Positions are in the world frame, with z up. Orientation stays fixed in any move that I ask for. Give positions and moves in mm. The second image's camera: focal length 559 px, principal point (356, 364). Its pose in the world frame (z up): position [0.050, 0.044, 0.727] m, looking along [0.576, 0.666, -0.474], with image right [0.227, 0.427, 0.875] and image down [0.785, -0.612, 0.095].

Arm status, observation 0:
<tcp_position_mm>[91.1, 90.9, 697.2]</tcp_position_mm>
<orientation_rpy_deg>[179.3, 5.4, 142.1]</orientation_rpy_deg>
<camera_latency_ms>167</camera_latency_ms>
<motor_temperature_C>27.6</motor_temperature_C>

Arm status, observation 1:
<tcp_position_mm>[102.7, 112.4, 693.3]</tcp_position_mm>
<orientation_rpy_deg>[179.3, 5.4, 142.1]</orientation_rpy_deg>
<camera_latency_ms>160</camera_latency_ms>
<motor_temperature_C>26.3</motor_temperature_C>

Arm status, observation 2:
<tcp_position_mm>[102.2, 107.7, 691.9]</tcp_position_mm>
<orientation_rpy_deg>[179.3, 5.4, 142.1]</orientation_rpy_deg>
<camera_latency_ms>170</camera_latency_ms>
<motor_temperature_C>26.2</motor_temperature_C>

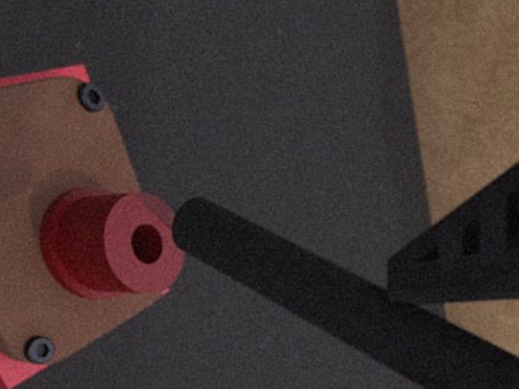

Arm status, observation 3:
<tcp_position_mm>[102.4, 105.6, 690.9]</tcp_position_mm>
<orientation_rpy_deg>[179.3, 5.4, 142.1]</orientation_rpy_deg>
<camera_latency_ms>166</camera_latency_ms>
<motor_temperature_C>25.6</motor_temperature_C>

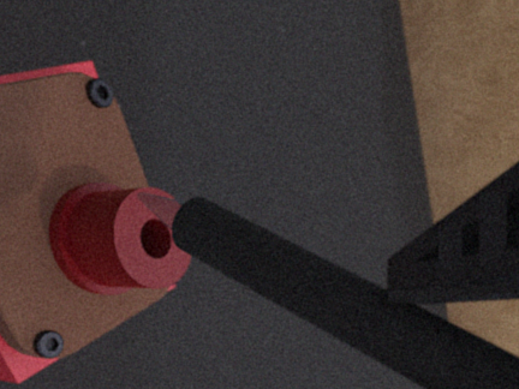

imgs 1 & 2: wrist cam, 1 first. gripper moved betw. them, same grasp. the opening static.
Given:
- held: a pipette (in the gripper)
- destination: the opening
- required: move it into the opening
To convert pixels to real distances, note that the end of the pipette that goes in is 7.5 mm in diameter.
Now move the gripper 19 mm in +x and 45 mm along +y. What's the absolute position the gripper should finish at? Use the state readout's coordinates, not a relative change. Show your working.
Now at [102.4, 105.6, 690.9]
Move by [19.0, 45.0, 0.0]
x: 102.4 + 19.0 = 121.4
y: 105.6 + 45.0 = 150.6
z: 690.9 + 0.0 = 690.9
Answer: [121.4, 150.6, 690.9]

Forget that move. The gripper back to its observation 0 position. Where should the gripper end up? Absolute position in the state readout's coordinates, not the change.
[91.1, 90.9, 697.2]

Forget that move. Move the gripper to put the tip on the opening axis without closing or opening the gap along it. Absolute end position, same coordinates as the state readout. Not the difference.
[115.2, 111.9, 690.9]
